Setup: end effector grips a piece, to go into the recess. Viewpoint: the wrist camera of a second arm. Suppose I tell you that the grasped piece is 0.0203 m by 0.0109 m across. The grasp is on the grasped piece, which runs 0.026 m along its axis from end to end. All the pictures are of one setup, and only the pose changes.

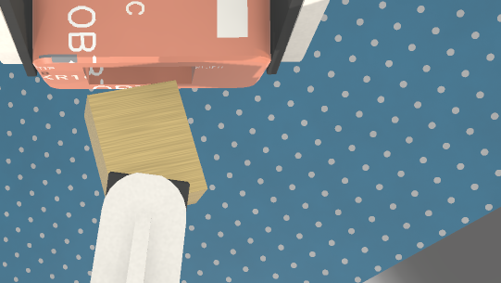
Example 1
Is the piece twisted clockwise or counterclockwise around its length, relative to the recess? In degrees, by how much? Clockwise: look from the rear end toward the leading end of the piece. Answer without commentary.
11 degrees clockwise
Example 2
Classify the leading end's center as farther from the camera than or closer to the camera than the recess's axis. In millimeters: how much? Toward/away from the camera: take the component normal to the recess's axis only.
1.3 mm farther
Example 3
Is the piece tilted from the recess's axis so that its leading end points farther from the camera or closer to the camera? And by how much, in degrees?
11 degrees farther
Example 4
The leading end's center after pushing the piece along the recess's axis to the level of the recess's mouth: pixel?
(128, 77)
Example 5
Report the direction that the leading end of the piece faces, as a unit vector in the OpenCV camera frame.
[-0.26, -0.95, 0.19]

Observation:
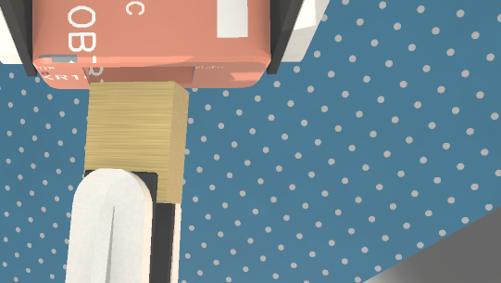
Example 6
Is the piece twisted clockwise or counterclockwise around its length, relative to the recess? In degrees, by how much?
21 degrees counterclockwise
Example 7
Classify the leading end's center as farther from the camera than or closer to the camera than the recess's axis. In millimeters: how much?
2.9 mm farther
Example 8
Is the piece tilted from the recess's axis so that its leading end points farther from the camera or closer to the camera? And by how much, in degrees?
1 degree closer
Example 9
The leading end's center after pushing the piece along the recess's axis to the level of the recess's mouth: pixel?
(140, 79)
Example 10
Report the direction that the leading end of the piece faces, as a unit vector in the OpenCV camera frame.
[0.07, -1.00, 0.00]

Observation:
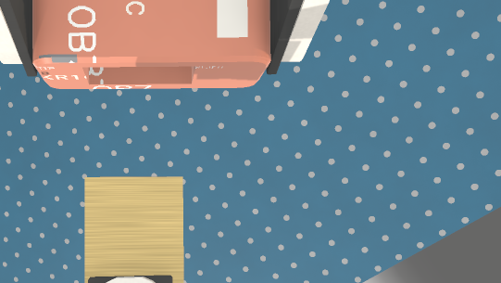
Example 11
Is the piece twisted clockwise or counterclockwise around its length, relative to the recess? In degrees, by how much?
1 degree clockwise
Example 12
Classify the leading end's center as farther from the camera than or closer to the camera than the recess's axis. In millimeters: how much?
6.6 mm closer
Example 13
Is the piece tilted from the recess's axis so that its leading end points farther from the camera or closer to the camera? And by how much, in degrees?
2 degrees farther
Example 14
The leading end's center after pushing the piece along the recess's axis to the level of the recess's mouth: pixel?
(133, 68)
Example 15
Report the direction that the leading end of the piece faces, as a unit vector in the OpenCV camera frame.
[-0.01, -1.00, 0.06]
